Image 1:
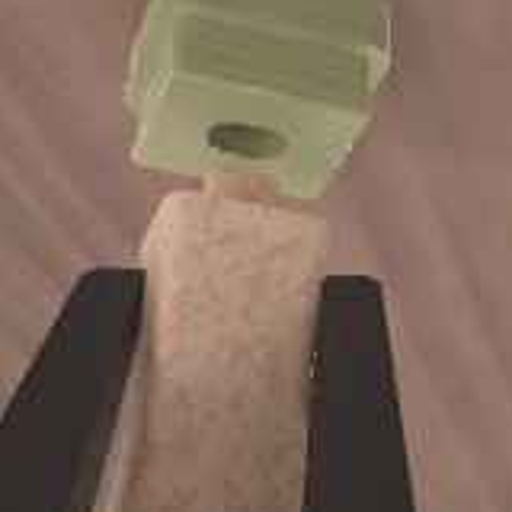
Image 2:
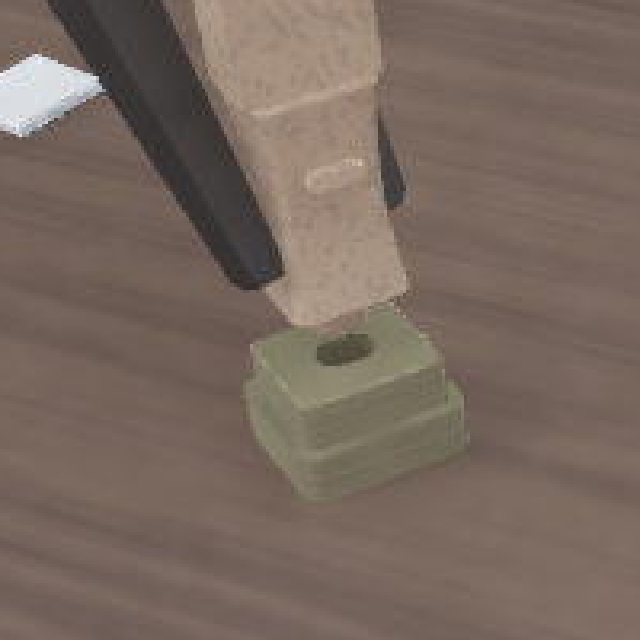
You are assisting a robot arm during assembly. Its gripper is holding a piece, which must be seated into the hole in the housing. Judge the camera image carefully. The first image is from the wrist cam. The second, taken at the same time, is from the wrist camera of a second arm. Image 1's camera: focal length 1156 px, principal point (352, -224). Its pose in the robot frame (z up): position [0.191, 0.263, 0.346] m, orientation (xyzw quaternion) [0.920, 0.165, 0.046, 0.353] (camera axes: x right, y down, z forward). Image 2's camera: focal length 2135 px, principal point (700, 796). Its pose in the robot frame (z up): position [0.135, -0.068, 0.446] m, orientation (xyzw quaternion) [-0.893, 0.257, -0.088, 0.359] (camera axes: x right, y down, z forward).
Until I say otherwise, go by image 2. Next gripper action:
It's lined up and straight, so push it straight in.

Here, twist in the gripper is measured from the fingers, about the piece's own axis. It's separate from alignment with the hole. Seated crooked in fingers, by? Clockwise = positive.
+20°

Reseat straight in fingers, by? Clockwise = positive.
-20°
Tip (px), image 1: (242, 181)
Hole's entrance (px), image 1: (246, 142)
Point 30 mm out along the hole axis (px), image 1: (209, 473)
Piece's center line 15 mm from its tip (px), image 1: (224, 339)
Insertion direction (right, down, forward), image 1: [0.03, -0.66, 0.75]
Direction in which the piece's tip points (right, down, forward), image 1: [0.03, -0.66, 0.75]
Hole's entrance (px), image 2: (345, 350)
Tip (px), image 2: (340, 322)
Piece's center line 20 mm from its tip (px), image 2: (316, 185)
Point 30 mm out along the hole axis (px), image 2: (308, 143)
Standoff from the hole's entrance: 4 mm
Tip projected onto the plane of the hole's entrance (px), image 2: (345, 350)
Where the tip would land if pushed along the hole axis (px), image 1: (246, 142)
